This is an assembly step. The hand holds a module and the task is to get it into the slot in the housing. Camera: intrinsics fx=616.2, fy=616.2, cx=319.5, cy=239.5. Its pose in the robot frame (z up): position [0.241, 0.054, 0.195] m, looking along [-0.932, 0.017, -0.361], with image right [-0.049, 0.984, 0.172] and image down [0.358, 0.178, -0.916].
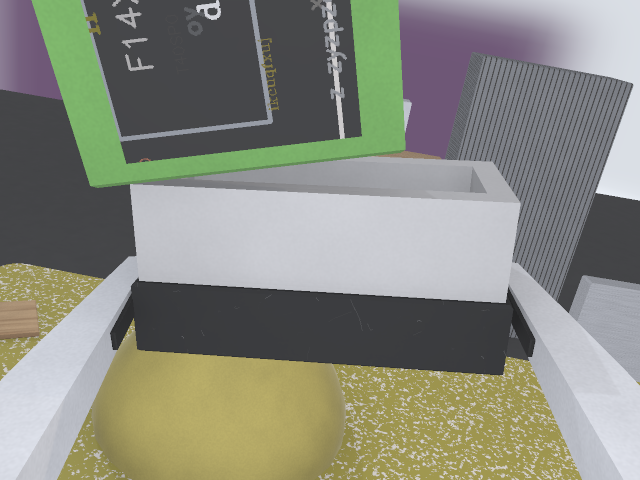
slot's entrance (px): (327, 171)
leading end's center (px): (250, 157)
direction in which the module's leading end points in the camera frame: [0.11, 0.87, 0.47]
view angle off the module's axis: 70.2 degrees
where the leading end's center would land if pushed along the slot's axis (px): (251, 181)
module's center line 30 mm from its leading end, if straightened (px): (247, 16)
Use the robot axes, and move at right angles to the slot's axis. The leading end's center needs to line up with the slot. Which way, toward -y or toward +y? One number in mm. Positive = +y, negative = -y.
16.8
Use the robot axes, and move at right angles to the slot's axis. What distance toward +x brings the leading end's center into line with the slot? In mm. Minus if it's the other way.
-10.2
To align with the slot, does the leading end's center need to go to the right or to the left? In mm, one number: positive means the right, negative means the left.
17.9
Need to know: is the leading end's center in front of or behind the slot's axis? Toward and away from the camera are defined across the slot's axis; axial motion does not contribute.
in front
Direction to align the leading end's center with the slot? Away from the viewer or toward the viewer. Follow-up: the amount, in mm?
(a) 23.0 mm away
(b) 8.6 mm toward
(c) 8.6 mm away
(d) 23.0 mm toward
c
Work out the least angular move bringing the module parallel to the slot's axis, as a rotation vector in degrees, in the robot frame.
[-7, -7, -1]
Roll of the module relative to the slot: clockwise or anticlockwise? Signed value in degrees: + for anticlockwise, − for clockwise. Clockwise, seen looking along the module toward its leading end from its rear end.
6.3
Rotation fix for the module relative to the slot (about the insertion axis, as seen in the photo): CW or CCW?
CW
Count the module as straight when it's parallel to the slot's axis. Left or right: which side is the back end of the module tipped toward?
Left
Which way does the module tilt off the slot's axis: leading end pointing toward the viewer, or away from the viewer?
away
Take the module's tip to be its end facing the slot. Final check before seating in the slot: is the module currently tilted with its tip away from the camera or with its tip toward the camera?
It is tilted with its tip 6.5° away from the camera.
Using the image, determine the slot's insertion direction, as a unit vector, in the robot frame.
[-0.01, 0.15, -0.99]
